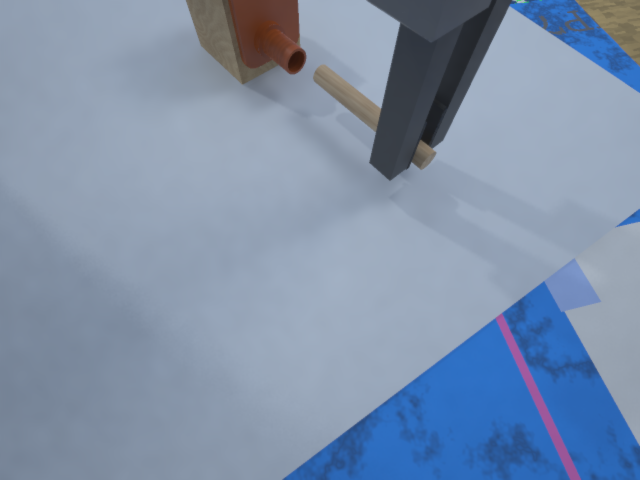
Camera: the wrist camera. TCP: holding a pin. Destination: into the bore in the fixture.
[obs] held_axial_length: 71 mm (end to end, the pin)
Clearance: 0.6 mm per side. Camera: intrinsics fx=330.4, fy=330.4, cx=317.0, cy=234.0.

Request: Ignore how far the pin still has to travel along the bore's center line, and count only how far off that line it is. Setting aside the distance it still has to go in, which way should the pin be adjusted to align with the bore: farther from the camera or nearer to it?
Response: Nearer
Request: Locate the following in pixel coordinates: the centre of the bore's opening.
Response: (296, 61)
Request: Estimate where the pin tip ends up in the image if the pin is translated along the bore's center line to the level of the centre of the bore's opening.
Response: (304, 60)
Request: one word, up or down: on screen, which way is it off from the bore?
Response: up
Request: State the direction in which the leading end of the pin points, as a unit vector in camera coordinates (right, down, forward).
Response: [-0.65, -0.69, 0.33]
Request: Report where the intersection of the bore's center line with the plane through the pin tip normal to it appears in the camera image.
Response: (312, 75)
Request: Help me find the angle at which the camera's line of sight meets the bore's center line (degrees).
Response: 49°
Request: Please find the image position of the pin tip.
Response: (320, 73)
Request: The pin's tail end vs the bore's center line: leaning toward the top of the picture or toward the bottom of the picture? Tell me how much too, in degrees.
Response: 0°
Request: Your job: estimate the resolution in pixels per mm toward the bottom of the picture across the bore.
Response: 2.1
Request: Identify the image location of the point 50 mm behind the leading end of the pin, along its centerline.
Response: (392, 132)
